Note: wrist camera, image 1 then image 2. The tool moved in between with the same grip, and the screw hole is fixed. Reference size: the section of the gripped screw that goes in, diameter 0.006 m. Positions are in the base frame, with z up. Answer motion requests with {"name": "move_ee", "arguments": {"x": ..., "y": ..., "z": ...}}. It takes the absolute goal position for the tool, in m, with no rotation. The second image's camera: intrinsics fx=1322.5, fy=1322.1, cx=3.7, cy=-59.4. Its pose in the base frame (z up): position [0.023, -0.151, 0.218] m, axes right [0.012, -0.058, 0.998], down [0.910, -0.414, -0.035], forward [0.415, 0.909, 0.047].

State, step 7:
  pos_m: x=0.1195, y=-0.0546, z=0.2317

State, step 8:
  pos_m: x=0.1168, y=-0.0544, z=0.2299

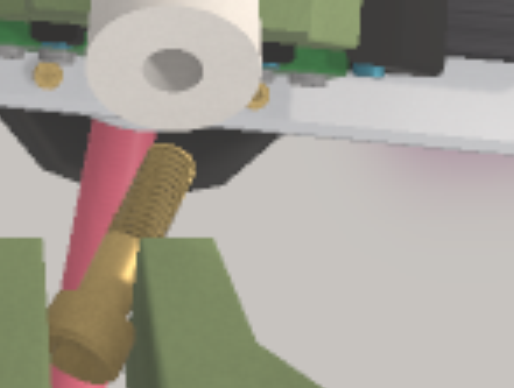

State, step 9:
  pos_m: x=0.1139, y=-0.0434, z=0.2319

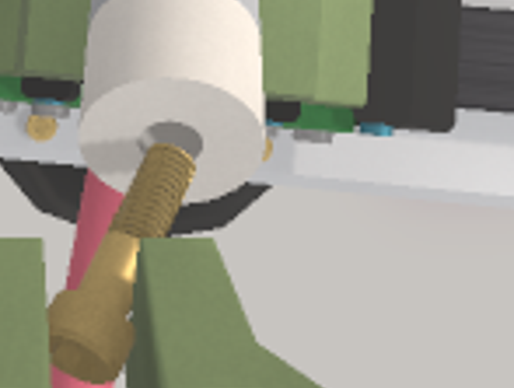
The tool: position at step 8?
x=0.1168, y=-0.0544, z=0.2299
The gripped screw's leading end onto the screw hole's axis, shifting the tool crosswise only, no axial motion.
{"name": "move_ee", "arguments": {"x": 0.1126, "y": -0.0437, "z": 0.2316}}
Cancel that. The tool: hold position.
{"name": "move_ee", "arguments": {"x": 0.1139, "y": -0.0434, "z": 0.2319}}
